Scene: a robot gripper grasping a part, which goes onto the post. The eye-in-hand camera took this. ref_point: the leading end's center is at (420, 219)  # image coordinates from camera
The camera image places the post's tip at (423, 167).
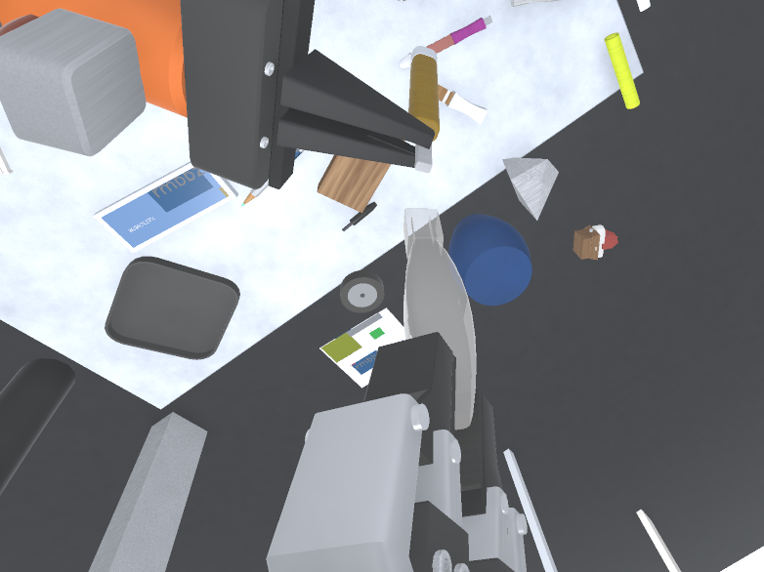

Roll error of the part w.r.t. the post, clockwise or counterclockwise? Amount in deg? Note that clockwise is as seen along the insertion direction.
12 degrees counterclockwise

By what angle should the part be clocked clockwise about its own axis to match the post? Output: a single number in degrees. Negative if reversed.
12

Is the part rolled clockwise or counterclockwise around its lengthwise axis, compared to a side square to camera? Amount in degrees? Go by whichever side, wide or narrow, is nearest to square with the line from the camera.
12 degrees clockwise

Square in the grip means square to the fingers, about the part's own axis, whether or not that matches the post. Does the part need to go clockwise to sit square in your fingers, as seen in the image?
No

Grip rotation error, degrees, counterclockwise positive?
-30°

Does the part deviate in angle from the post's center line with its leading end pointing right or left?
Left

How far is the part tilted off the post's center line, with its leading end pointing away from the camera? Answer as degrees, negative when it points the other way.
5

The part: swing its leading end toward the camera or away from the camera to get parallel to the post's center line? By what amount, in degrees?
5 degrees toward

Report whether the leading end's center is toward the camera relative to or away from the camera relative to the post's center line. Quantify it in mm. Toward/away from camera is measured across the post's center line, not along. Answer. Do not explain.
5 mm away

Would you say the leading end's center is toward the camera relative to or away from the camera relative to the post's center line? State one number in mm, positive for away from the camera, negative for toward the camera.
5
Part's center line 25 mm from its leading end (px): (427, 263)
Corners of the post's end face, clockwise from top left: (417, 161), (432, 165), (429, 173), (414, 169)
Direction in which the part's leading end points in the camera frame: [-0.18, -0.64, 0.75]
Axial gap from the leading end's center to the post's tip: 27 mm
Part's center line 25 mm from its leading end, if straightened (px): (419, 267)
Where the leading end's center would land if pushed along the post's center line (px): (420, 176)
